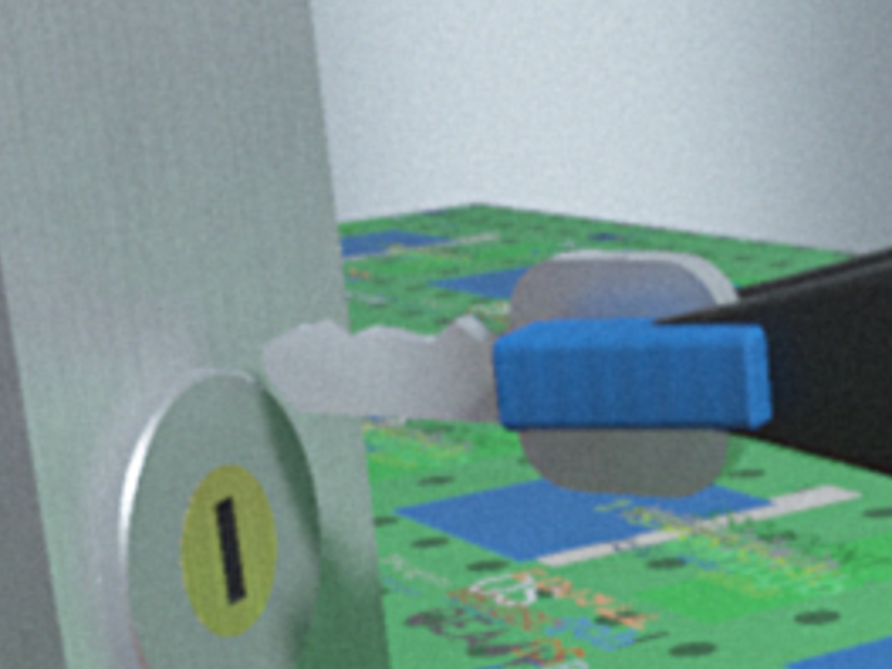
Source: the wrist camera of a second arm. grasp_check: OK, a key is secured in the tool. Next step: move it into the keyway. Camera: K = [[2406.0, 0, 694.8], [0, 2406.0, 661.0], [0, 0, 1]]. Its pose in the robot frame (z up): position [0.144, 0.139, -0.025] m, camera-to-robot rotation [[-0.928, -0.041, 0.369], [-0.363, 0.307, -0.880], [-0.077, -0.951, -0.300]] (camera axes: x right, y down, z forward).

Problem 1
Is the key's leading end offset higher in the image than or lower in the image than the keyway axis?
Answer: higher

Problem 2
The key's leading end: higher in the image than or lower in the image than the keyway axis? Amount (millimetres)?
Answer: higher, 16 mm

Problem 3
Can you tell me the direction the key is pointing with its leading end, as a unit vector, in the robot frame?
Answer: [1.00, -0.06, 0.03]
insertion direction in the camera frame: [-0.93, -0.04, 0.37]

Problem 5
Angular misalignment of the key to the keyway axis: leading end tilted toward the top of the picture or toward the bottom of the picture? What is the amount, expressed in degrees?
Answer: up, 3°

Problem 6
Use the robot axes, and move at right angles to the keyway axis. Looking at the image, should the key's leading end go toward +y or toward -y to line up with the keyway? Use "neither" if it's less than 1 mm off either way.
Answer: +y
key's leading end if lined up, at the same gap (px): x=244, y=551
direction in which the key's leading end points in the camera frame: [-0.91, -0.09, 0.41]
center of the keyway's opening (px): x=230, y=551
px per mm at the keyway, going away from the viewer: 6.6

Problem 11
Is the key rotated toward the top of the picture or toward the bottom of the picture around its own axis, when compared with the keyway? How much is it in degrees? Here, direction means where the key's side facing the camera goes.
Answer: 0°
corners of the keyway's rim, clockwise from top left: x=213, y=503, x=232, y=494, x=246, y=597, x=227, y=607
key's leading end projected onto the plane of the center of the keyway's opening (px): x=258, y=357
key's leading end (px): x=272, y=357
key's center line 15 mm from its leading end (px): x=425, y=364

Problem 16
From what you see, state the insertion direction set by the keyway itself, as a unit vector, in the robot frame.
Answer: [1.00, 0.00, 0.00]

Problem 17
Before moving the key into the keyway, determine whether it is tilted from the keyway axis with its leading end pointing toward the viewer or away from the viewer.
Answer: away
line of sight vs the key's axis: 55°
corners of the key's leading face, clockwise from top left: x=262, y=345, x=280, y=339, x=283, y=369, x=265, y=375

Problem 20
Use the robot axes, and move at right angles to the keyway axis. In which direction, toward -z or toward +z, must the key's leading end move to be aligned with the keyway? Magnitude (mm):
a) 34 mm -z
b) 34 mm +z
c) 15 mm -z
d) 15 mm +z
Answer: c
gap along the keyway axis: 1 mm

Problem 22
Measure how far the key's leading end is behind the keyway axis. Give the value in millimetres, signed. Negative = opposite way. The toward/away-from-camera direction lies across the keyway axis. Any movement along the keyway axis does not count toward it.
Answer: +5

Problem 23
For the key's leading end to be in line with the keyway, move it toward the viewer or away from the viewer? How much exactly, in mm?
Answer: toward, 5 mm
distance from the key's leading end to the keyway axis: 17 mm
